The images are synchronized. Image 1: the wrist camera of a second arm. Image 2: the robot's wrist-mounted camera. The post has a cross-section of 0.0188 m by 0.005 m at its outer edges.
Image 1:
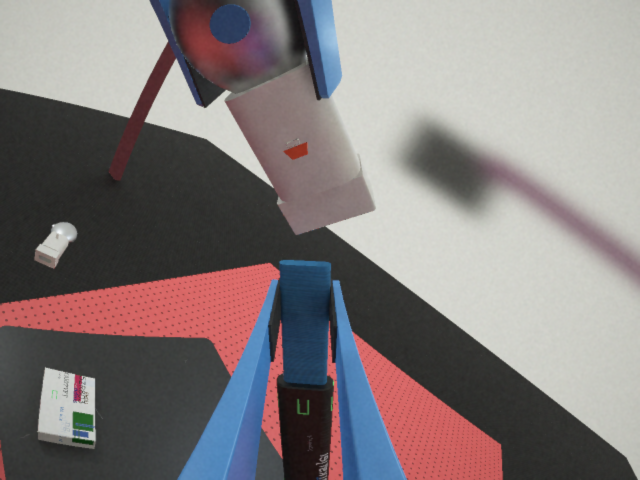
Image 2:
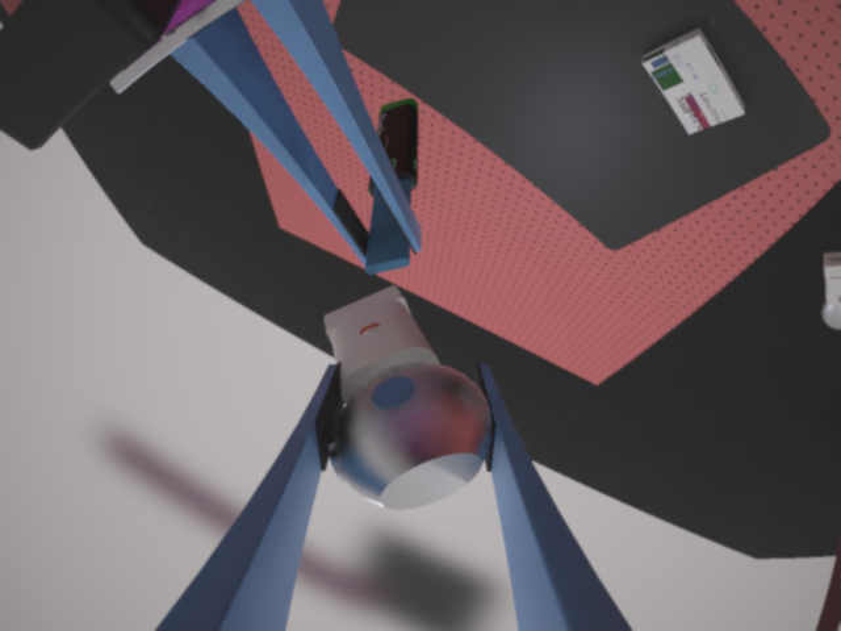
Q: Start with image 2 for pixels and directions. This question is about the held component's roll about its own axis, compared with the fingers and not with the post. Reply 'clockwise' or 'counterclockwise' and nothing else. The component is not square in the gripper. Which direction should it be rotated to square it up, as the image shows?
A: clockwise

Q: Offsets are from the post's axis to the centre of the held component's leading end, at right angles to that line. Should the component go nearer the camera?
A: Yes

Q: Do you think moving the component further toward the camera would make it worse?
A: No

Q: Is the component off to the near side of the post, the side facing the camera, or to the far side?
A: far

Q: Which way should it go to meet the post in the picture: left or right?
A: Right

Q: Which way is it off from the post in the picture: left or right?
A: Left

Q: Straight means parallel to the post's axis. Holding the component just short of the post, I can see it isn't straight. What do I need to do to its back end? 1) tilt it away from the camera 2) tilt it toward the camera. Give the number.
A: 1

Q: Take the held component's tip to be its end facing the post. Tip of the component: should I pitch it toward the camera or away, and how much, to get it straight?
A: Toward, 31°

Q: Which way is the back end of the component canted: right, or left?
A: It's canted right.

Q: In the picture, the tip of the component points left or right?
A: left
